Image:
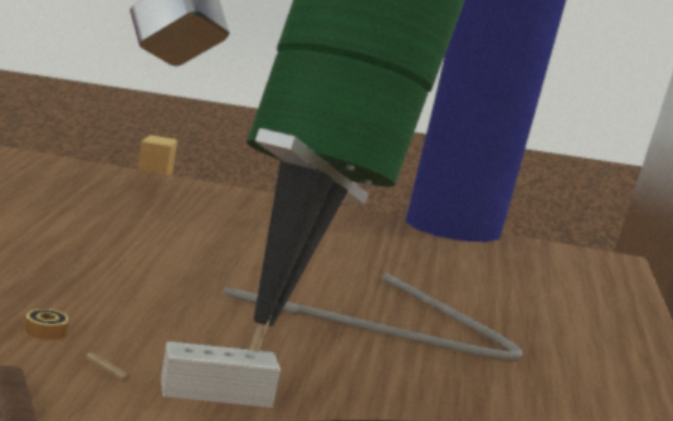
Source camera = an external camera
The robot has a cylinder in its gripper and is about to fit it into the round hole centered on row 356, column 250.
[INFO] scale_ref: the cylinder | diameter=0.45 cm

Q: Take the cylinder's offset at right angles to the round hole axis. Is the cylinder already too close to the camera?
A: No
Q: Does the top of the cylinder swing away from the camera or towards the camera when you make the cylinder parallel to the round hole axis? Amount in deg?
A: Unclear from this view: probably between 41° towards and 4° towards. I'd look again from closer, or from another side.
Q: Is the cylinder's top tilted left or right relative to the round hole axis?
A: right
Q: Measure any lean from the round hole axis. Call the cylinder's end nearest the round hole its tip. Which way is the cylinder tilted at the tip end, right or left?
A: Left
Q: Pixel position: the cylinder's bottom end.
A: (253, 350)
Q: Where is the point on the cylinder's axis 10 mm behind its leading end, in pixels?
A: (260, 330)
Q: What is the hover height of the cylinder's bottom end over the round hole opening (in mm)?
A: 1.6 mm
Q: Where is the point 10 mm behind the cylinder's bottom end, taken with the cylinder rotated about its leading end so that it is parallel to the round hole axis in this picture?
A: (257, 331)
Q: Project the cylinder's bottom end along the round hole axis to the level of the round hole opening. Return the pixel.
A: (253, 353)
